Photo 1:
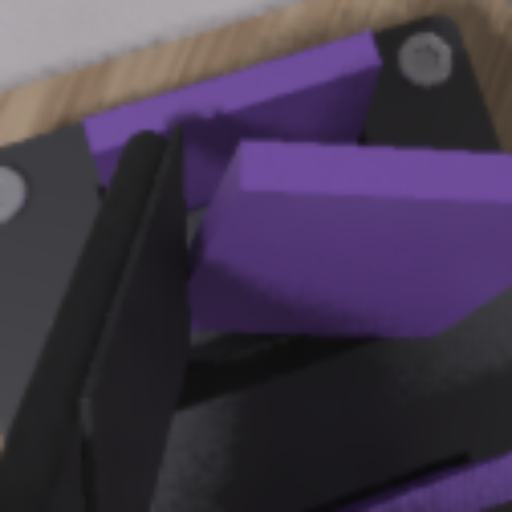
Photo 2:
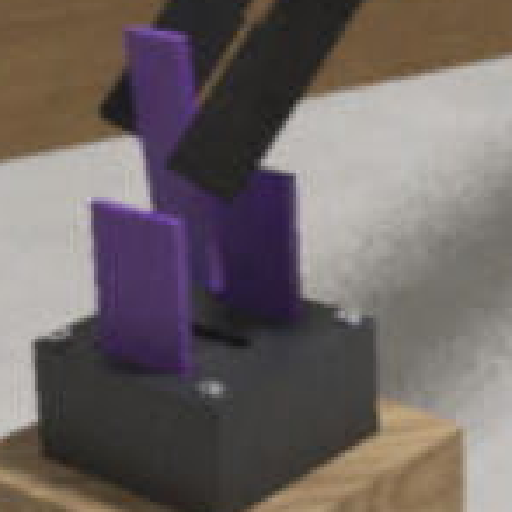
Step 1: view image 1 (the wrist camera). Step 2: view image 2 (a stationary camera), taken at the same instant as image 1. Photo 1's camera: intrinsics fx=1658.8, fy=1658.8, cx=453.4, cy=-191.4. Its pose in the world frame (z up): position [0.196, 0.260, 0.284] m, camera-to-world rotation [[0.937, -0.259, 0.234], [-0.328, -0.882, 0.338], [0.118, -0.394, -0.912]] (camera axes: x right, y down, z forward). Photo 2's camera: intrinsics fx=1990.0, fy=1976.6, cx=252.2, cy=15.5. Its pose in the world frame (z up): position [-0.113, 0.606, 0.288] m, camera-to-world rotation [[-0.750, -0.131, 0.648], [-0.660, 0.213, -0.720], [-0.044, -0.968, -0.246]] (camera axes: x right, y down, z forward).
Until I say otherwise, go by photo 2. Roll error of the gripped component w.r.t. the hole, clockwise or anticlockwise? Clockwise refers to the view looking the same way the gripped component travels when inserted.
Clockwise
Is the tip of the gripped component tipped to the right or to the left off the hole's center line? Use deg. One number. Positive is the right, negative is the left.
6
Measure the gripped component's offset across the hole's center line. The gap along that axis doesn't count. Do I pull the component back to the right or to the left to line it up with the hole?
right
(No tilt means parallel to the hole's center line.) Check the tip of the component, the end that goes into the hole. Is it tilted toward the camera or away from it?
Toward the camera
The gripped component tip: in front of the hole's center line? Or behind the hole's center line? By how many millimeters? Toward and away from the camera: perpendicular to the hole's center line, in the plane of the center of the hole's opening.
0.3 mm behind
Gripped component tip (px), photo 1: (299, 316)
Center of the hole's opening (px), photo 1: (286, 342)
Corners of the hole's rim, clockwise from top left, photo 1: (145, 362), (407, 272), (424, 323), (159, 416)
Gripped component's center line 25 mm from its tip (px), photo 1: (343, 272)
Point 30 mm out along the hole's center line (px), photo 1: (295, 310)
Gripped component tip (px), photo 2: (192, 279)
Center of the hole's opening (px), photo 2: (201, 330)
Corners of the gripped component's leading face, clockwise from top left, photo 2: (161, 271), (173, 267), (225, 289), (212, 293)
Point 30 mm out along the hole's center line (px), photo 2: (195, 217)
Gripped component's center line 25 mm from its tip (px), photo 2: (177, 182)
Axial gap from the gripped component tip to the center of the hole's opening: 13.6 mm
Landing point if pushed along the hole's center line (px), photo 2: (195, 330)
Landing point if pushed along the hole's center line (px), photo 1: (295, 330)
